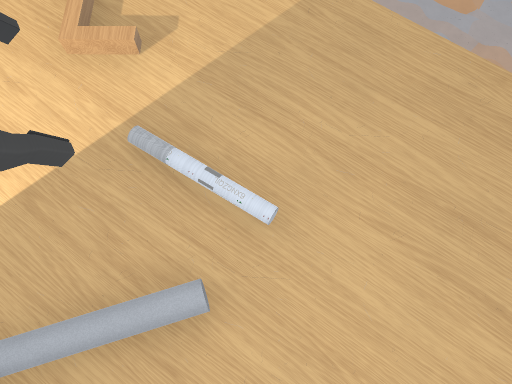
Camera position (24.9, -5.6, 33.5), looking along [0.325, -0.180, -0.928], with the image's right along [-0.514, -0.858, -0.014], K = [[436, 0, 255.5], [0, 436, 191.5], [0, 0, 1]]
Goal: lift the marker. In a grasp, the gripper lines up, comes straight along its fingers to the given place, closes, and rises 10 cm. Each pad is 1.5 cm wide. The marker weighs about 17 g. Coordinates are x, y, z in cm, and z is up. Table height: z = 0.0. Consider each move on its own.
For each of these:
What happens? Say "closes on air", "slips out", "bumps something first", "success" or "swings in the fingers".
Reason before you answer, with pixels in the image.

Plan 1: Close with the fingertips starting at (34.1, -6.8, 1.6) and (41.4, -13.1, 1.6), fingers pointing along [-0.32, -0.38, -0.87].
Open fingertips: (213, 244) and (236, 133)
Their height above the table: 1.6 cm
Way in: clear.
The fingers overlap it by 0.4 cm from their tips.
They meet a corner or a slope.
That's too steep for friction to hold.
Answer: slips out

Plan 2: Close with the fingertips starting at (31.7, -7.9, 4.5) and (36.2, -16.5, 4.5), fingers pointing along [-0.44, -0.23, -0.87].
Open fingertips: (239, 254) and (309, 145)
Their height above the table: 4.5 cm
Way in: clear.
Between the pads: nothing. They close 5.1 cm to the side of it.
Answer: closes on air

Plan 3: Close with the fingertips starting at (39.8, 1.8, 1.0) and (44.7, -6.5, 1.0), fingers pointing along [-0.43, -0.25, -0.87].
Open fingertips: (80, 241) and (150, 143)
Their height above the table: 1.0 cm
Way in: a finger hits the marker at (138, 133).
Answer: bumps something first

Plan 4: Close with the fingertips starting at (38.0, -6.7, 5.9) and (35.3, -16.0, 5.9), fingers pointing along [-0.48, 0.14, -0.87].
Open fingertips: (177, 181) and (312, 149)
Their height above the table: 5.9 cm
Way in: clear.
Between the pads: nothing. They close 4.5 cm short of it.
Answer: closes on air

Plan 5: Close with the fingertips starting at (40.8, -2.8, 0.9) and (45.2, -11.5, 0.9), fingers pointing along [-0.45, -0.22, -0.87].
Open fingertips: (130, 202) and (199, 113)
Their height above the table: 0.9 cm
Way in: clear.
The fingers overlap it by 1.3 cm from their tips.
Width at the pads: 1.5 cm
Once gripped, the pads press on it head-on.
Weight: about 17 g
Center of mass: (200, 173)
The pads can hold that.
Answer: success
